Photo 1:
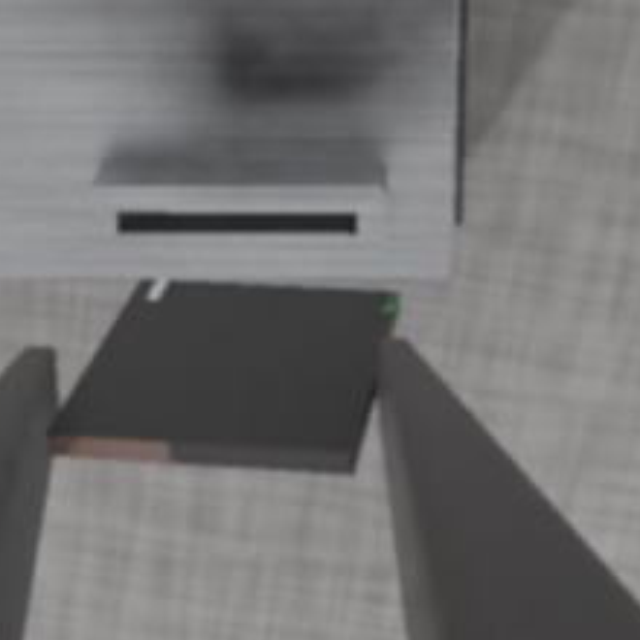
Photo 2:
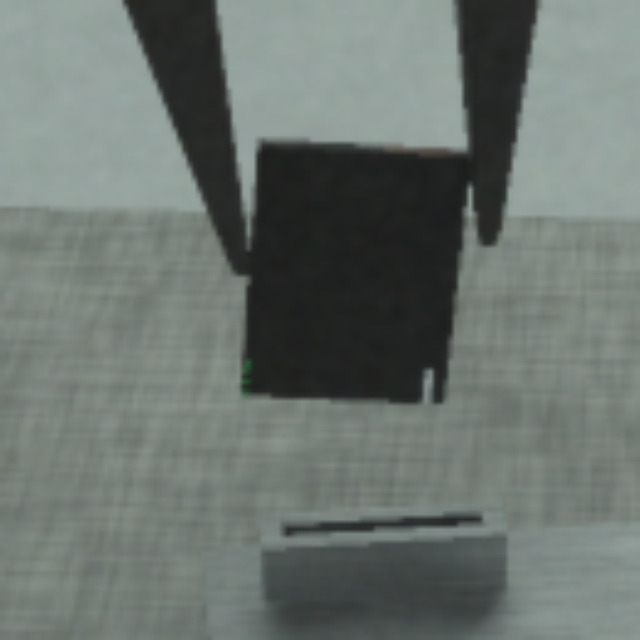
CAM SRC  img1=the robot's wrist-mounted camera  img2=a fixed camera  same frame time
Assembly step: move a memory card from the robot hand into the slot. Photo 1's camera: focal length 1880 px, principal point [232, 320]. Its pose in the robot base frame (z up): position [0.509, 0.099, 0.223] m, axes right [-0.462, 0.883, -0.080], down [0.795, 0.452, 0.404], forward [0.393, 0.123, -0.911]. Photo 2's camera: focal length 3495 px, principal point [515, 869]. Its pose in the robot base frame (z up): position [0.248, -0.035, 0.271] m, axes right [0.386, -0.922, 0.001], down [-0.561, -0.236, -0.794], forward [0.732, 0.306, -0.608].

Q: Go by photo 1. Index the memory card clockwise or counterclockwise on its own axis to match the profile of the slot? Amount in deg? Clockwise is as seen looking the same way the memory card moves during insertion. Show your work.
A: Across its leading end, its midline runs from [141, 287] to [400, 300]
Matched to the slot, that would run from [141, 287] to [400, 300]
So it's rolled about 0°
Answer: 0 degrees

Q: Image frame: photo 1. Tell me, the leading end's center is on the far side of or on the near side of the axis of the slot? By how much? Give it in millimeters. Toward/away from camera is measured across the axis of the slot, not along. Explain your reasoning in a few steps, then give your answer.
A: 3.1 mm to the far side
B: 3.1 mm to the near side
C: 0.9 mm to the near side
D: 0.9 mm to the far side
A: Photo 1: leading end at [269, 294], slot at [236, 223]
Photo 2: leading end at [342, 396], slot at [382, 524]
Let g be the gap along the axis, d the offset away from photo 1's camera, and s the offset to the right in photo 1
s ≈ 4.3 mm
In photo 1 it looks 5.7 mm out along the axis: 0.37 g + 0.93 d - 0.03 s = 5.7
In photo 2 it looks 15.1 mm out along the axis: 0.85 g + 0.52 d + 0.07 s = 15.1
Solving: g = 17.9 mm, d = -0.9 mm
Answer: C

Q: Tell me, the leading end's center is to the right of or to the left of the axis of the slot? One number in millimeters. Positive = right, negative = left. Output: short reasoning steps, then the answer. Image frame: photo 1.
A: Leading end at [269, 294], slot at [236, 223]
Gap along the axis ≈ 17.8 mm
Pushed straight in, it lands at [280, 224]
Its miss has a component of 43.3 px right
Scale that way ≈ 9.97 px/mm
Offset = 43.3 / 9.97 = 4.3 mm
Answer: 4.3

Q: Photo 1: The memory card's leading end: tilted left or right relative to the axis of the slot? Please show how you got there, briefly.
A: Leading end at [269, 294]
30 mm back along its center line: [202, 443]
If it were straight, that would be at [245, 446]
The difference has a component of 42.5 px left
At about 12.97 px/mm, that's 42.5 / 12.97 = 3.3 mm
Its tail end leans asin(3.3 / 30) = 6° that way, so its leading end points right
Answer: right
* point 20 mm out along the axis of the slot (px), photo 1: [219, 301]
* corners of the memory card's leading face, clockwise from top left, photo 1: [141, 277], [400, 289], [400, 311], [142, 298]
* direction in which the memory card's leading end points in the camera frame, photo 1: [0.19, -0.40, 0.90]
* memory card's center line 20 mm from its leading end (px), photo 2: [356, 243]
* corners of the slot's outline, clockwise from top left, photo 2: [281, 525], [481, 513], [483, 524], [282, 535]
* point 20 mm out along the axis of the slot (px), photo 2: [379, 379]
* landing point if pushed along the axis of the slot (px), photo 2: [346, 526]

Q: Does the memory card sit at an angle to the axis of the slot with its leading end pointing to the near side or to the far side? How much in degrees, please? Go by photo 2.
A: 0 degrees

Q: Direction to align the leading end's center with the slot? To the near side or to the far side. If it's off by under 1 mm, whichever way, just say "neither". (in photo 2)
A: neither

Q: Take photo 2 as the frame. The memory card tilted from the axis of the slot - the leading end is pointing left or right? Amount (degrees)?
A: 6 degrees left
